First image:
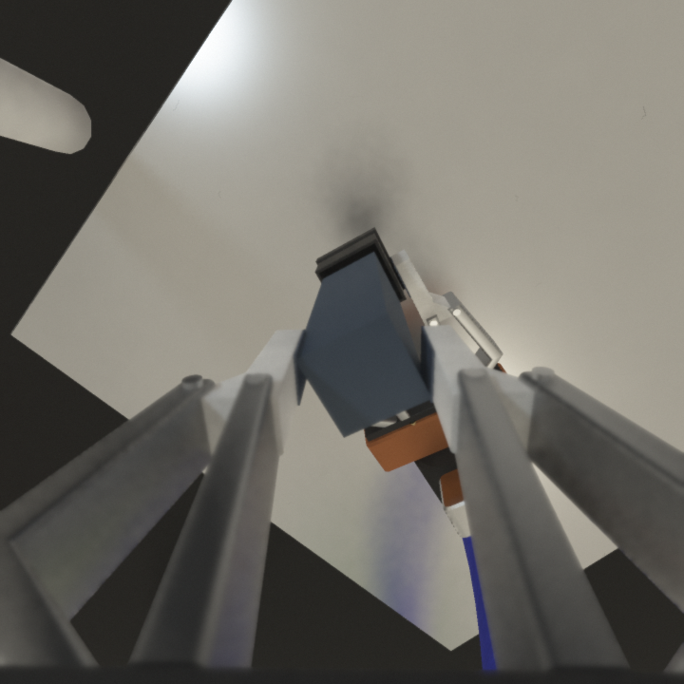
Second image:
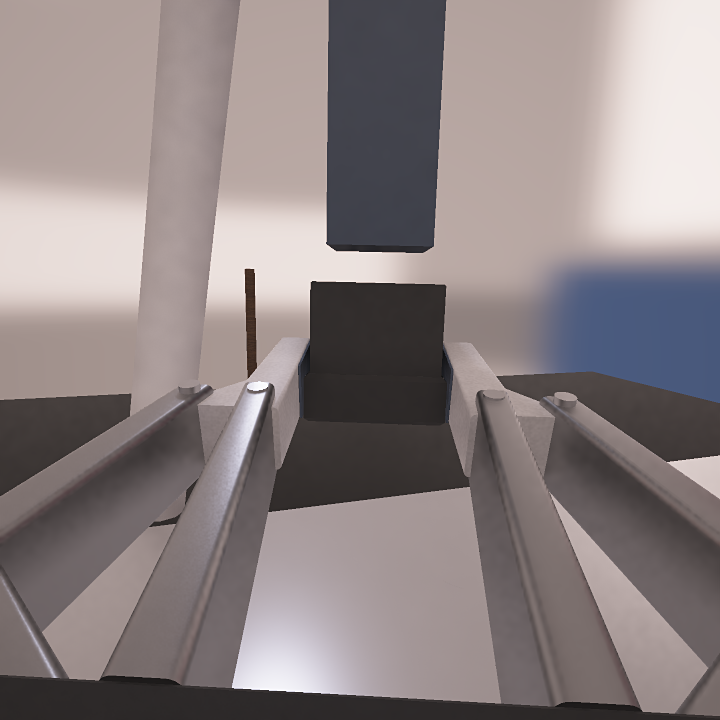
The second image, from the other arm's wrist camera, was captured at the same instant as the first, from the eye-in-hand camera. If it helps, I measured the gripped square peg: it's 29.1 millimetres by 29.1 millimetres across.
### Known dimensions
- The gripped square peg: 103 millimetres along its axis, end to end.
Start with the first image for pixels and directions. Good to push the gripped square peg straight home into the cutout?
Yes. It's lined up and straight, so push it straight in.
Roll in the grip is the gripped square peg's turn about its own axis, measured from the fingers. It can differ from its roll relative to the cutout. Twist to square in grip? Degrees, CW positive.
+26°
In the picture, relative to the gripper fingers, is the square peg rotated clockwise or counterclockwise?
It's rotated counterclockwise.
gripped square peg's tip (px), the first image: x=361, y=290
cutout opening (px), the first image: x=361, y=285
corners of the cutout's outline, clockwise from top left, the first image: x=318, y=273, x=374, y=243, x=402, y=298, x=348, y=325
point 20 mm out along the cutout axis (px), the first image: x=361, y=295
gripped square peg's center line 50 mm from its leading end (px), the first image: x=362, y=321
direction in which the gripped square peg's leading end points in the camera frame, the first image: [0.04, -0.36, 0.93]
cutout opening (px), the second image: x=378, y=282
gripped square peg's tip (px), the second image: x=379, y=249
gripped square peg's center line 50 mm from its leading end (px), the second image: x=385, y=67
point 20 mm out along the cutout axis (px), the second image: x=380, y=214
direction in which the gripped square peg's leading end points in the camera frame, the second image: [-0.02, 0.98, 0.17]
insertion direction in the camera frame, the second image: [-0.02, 0.99, 0.17]
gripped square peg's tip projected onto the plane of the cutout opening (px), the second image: x=378, y=282
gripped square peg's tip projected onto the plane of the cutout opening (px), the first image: x=361, y=286
